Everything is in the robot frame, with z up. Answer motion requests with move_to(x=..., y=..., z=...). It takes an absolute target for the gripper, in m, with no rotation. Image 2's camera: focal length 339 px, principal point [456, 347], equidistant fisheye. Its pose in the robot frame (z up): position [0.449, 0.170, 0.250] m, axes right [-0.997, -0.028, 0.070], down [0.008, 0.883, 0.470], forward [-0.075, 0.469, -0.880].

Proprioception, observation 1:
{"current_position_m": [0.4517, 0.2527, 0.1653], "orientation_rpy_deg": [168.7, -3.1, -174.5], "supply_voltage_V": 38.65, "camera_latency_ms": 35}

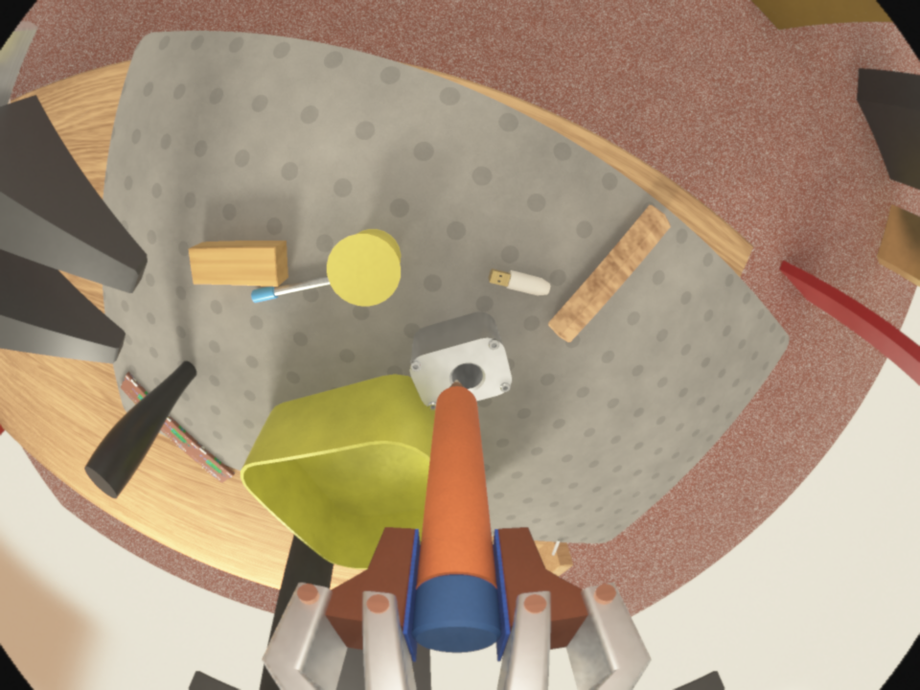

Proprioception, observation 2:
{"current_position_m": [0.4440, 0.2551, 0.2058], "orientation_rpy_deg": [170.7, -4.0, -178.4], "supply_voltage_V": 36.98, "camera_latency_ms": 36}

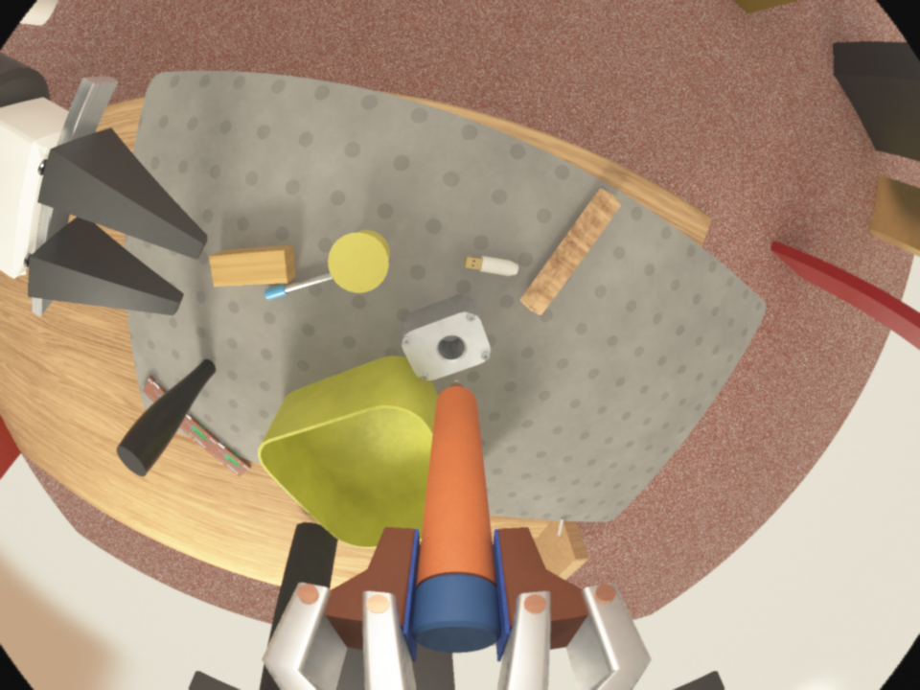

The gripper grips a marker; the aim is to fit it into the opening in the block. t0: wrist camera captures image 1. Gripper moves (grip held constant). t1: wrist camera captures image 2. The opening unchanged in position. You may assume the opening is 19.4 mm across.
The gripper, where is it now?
[0.4440, 0.2551, 0.2058]
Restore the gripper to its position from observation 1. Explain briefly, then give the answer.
Now at [0.4440, 0.2551, 0.2058]
Move by [0.0077, -0.0024, -0.0405]
x: 0.4440 + 0.0077 = 0.4517
y: 0.2551 - 0.0024 = 0.2527
z: 0.2058 - 0.0405 = 0.1653
Final answer: move_to(x=0.4517, y=0.2527, z=0.1653)
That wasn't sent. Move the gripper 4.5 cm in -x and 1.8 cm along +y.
move_to(x=0.3990, y=0.2731, z=0.2058)
